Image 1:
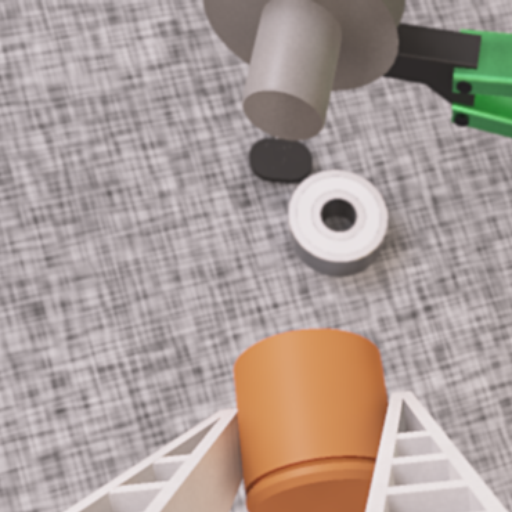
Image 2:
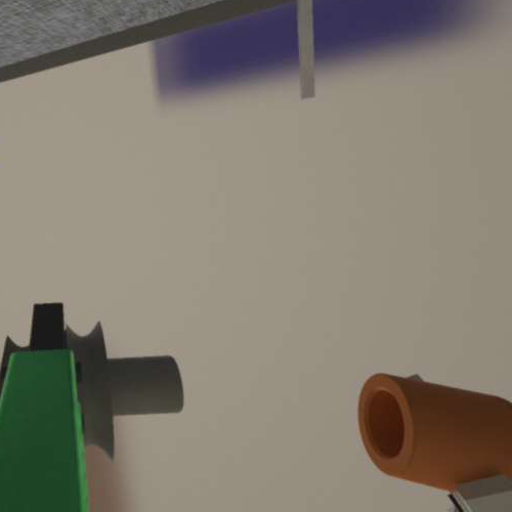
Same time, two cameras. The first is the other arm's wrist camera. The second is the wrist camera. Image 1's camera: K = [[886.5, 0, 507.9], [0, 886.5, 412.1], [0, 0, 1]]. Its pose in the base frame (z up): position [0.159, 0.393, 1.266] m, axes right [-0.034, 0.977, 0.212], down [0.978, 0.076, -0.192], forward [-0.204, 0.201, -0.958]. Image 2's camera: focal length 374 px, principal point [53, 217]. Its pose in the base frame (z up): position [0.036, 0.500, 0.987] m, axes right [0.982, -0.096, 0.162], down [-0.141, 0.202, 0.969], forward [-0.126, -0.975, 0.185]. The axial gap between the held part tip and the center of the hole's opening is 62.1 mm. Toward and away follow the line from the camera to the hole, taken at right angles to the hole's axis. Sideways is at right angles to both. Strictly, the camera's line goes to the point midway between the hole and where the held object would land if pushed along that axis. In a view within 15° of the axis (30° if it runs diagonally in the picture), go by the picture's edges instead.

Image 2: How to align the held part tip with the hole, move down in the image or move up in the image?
up
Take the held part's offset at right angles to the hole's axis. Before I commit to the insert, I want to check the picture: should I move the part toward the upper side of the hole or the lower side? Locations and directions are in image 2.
Move it toward the upper side in the picture.
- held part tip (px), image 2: [175, 383]
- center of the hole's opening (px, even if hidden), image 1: [308, 364]
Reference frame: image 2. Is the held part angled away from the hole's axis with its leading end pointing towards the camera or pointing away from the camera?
away
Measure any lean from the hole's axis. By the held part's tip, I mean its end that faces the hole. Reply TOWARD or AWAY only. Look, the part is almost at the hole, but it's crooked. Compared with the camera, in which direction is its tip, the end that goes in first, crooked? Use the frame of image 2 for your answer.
AWAY
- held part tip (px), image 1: [282, 116]
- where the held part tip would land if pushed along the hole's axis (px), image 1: [315, 357]
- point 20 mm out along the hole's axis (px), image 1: [297, 280]
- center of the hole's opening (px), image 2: [382, 421]
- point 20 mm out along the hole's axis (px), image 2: [310, 405]
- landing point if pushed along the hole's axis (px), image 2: [382, 431]
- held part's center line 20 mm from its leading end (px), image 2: [119, 386]
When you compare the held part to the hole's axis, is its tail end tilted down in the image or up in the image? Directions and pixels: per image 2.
down
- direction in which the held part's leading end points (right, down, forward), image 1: [-0.10, 0.94, -0.32]
